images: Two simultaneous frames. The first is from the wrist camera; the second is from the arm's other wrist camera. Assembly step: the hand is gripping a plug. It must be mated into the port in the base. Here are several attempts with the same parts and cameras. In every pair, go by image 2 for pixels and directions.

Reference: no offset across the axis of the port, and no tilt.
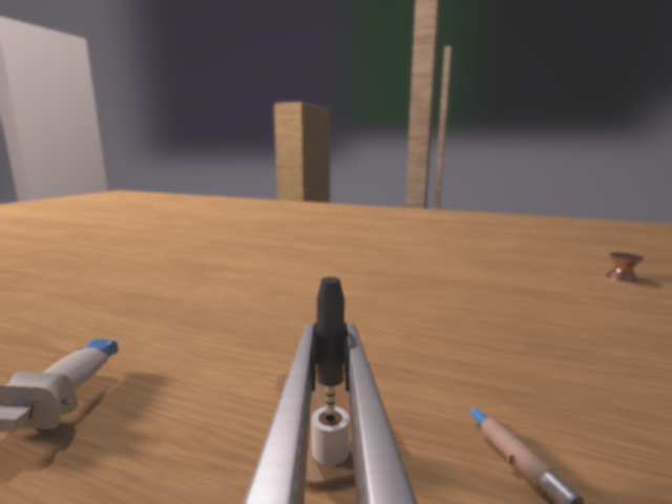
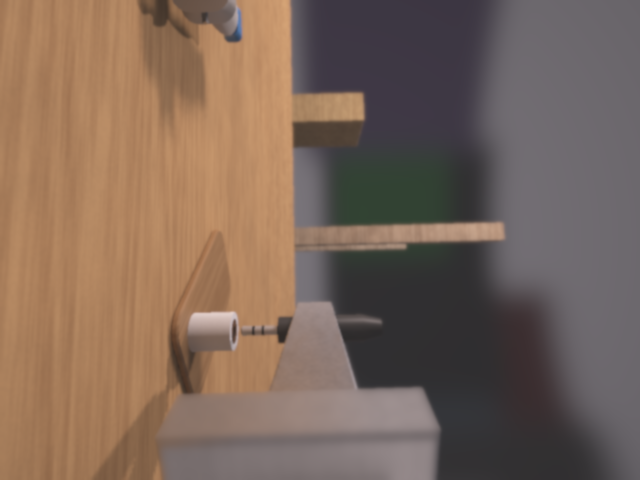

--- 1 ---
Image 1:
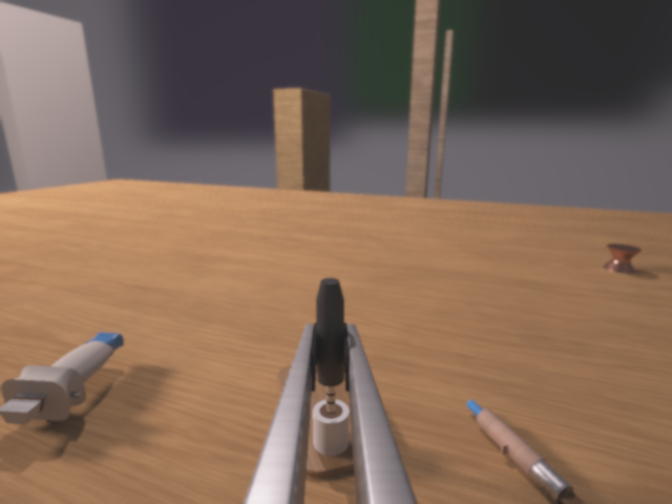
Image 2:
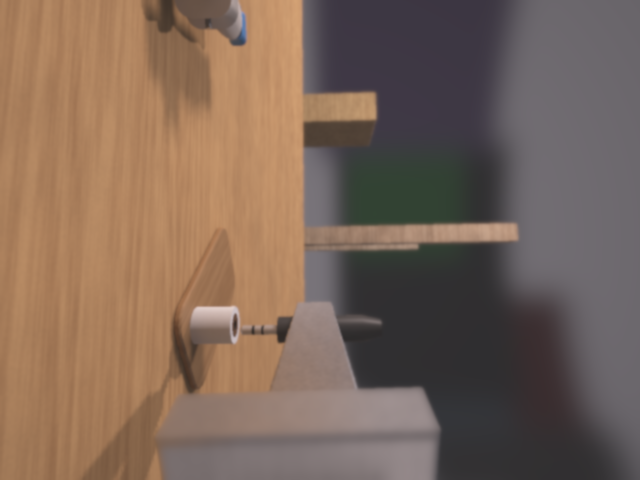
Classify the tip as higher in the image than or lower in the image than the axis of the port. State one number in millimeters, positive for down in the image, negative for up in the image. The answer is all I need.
+2.0
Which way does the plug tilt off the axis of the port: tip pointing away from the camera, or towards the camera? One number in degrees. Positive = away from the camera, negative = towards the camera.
+0.2
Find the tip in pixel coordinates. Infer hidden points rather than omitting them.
(241, 330)
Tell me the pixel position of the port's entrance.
(235, 325)
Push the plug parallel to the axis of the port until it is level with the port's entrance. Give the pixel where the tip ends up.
(232, 330)
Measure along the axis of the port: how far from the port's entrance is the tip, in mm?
3.4 mm

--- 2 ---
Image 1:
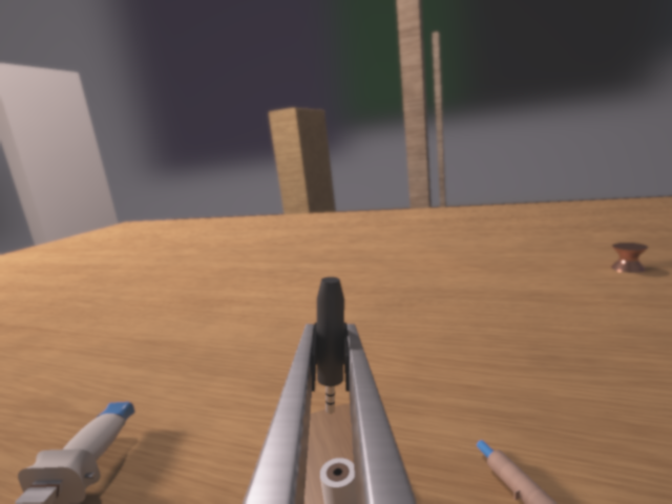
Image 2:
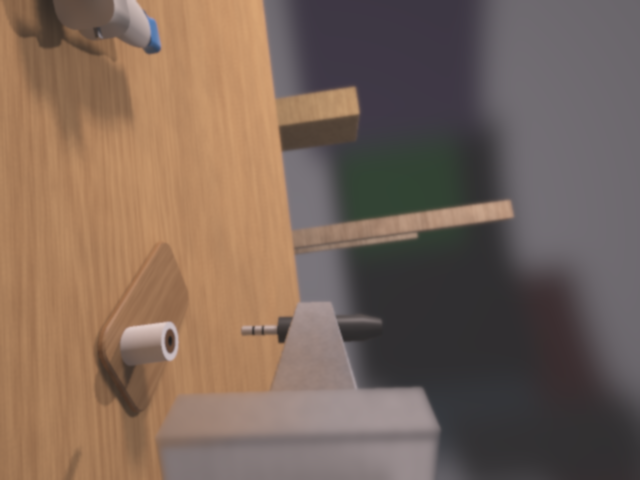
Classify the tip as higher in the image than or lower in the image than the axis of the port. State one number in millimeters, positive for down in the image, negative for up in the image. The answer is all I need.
-0.2
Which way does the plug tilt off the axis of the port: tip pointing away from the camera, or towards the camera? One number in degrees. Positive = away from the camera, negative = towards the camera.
-3.4
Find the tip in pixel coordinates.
(241, 331)
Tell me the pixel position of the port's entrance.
(170, 341)
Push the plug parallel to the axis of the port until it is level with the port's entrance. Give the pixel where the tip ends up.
(171, 340)
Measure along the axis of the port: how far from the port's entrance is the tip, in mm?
26.8 mm

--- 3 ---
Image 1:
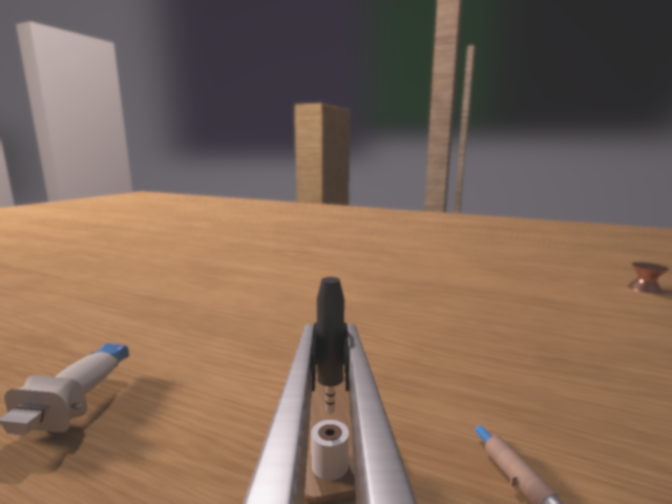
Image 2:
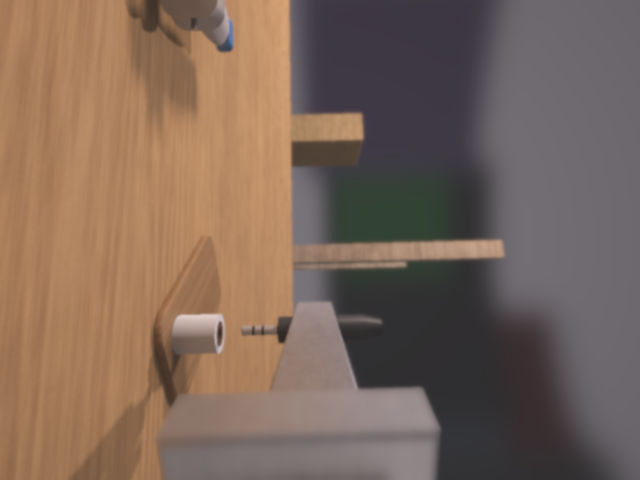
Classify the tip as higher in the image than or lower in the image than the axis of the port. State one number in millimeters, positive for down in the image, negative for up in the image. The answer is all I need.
-0.7
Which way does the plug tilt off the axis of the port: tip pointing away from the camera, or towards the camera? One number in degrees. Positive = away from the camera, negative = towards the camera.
0.0
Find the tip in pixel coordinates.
(241, 331)
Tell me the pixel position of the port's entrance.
(219, 333)
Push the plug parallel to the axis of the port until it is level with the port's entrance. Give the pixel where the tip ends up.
(221, 331)
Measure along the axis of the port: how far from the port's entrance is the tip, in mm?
7.6 mm

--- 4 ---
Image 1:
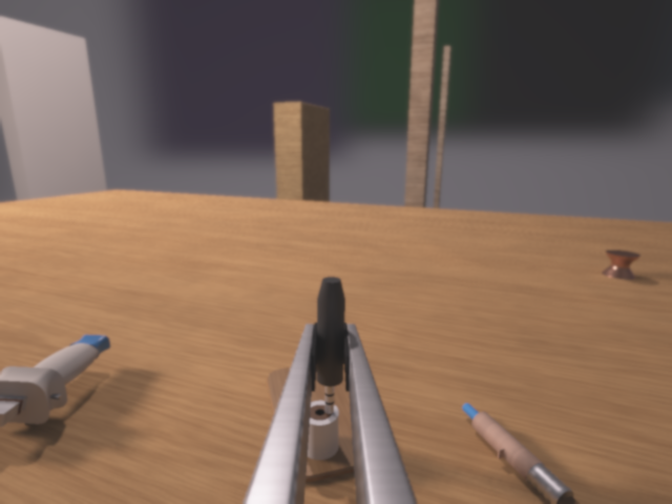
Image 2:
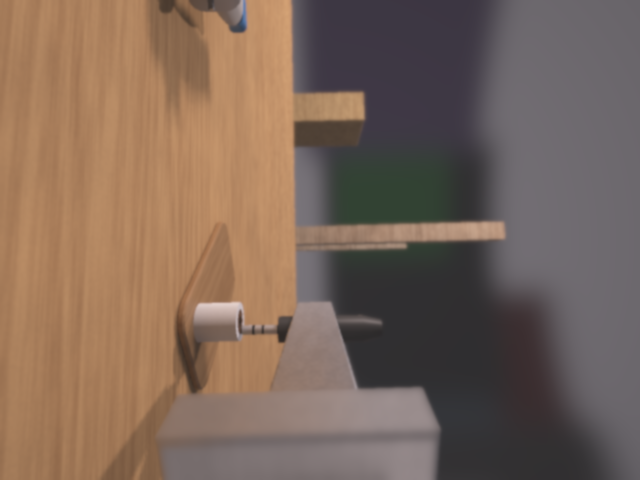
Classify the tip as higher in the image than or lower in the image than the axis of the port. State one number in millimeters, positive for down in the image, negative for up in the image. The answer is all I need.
+3.1
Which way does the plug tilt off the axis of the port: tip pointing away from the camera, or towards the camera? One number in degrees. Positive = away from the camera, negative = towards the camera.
-0.4
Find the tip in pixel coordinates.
(241, 330)
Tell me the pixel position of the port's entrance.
(240, 321)
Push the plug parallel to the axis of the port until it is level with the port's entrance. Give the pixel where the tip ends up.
(240, 330)
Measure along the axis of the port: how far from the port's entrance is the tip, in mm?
0.2 mm

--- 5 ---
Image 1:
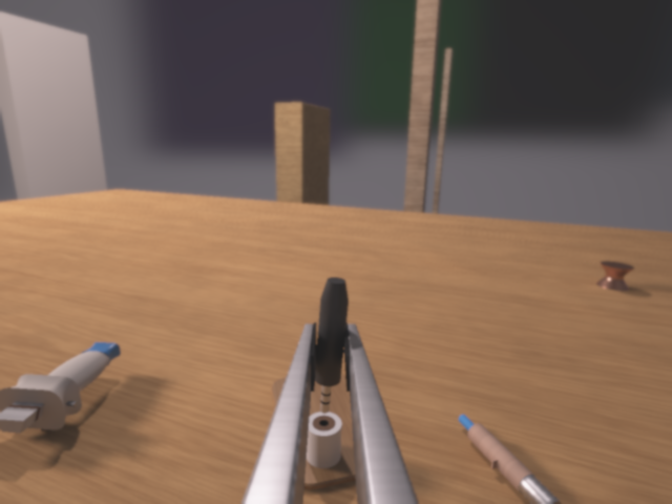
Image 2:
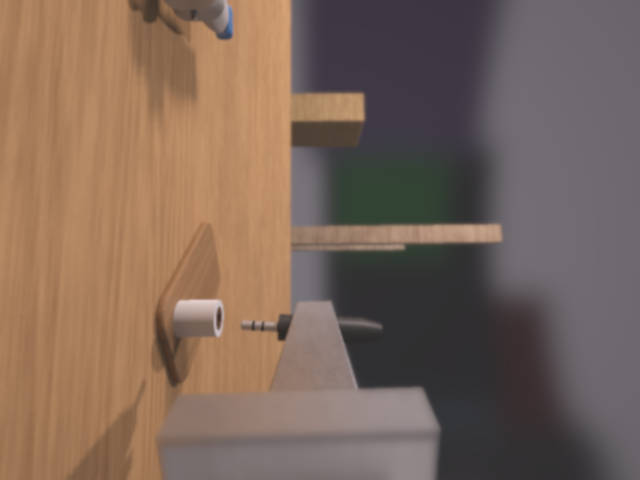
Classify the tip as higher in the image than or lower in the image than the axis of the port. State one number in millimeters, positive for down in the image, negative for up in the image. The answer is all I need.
+2.7
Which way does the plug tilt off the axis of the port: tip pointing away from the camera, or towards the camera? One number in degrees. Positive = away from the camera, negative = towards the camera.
-1.3
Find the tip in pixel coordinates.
(241, 325)
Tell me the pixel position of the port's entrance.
(218, 318)
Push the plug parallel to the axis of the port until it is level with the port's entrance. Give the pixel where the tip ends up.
(215, 325)
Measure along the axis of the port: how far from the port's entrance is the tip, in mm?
9.6 mm
